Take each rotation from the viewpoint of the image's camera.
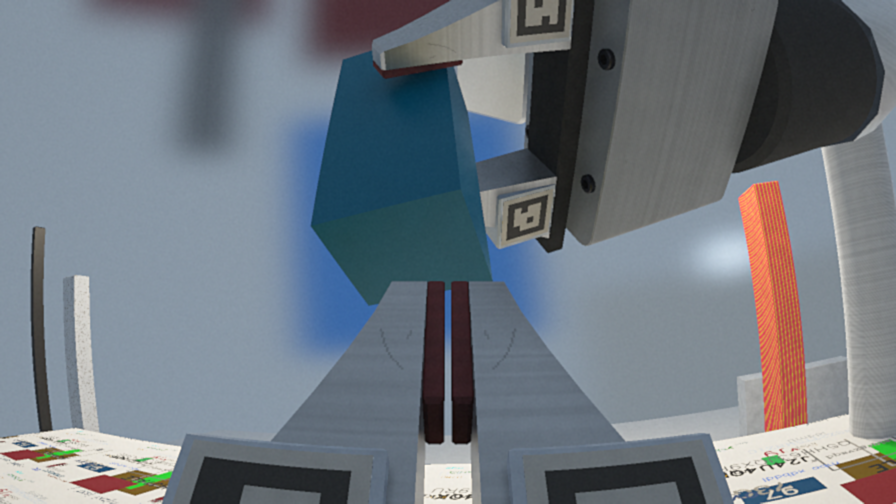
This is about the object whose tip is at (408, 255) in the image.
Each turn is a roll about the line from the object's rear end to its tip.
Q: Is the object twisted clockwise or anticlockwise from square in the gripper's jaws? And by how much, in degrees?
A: Anticlockwise, 14°

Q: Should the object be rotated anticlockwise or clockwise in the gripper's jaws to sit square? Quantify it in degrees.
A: Clockwise, 14°
